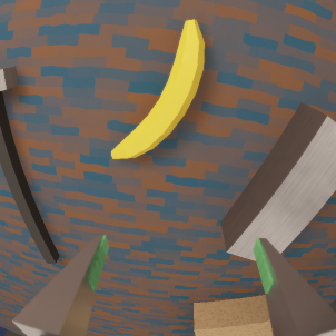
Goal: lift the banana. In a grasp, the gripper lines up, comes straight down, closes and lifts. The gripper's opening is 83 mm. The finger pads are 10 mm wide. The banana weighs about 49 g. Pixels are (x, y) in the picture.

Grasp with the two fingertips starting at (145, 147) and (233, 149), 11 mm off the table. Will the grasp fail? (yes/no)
yes
